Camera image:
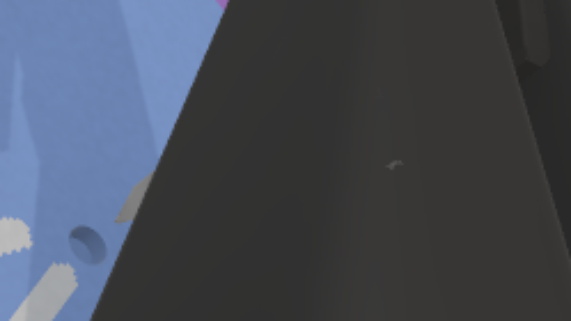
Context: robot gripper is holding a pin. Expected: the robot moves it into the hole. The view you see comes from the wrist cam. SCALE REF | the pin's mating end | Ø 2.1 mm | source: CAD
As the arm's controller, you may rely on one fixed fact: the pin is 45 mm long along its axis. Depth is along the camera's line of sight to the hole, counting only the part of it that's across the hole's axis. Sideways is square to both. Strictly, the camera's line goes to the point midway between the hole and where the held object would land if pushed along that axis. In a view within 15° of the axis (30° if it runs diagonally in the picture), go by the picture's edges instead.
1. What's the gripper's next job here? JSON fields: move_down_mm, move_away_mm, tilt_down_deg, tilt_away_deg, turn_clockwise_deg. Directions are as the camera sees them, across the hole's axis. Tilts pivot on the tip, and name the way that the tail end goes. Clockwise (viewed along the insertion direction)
{"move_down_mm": 0.0, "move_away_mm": 0.2, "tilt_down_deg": 0, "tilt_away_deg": 0, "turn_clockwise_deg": 0}
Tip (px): (117, 221)
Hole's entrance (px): (88, 245)
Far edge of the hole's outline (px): (100, 235)
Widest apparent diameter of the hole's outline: 44 px
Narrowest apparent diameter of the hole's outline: 32 px
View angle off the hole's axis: 44°
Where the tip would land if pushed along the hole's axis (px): (85, 246)
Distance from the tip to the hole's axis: 0.02 cm
